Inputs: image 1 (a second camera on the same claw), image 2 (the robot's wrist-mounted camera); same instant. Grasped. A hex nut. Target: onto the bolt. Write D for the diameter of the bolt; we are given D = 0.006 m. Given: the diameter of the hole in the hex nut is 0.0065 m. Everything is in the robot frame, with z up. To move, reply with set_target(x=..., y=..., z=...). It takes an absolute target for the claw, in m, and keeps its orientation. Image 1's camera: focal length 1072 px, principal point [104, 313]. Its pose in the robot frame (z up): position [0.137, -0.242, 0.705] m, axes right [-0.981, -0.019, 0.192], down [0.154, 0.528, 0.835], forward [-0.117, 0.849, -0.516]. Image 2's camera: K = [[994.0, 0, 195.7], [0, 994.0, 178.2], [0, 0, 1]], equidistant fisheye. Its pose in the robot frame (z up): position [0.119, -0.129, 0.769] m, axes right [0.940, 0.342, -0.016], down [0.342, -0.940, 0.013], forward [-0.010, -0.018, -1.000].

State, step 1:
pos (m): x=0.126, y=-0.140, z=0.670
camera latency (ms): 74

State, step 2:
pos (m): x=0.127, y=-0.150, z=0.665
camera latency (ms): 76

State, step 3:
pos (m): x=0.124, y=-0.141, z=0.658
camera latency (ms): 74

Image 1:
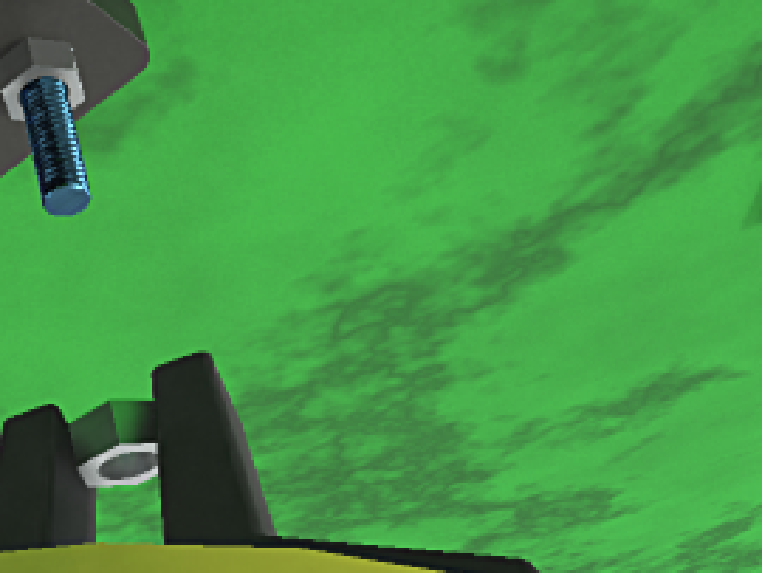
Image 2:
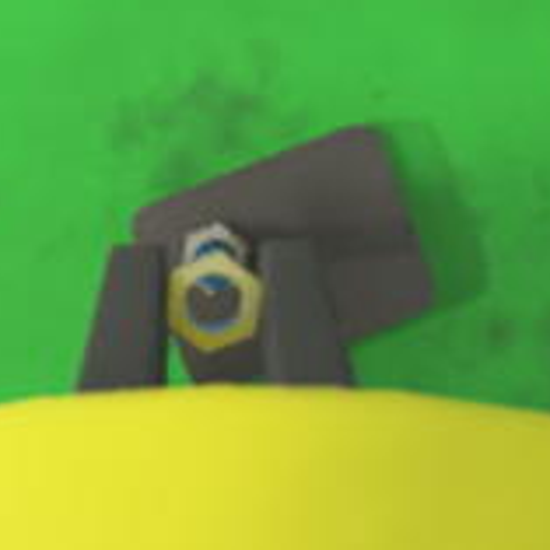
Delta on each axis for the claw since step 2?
x=-0.003, y=0.009, z=-0.007
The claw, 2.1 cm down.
set_target(x=0.124, y=-0.141, z=0.637)
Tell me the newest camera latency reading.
74 ms
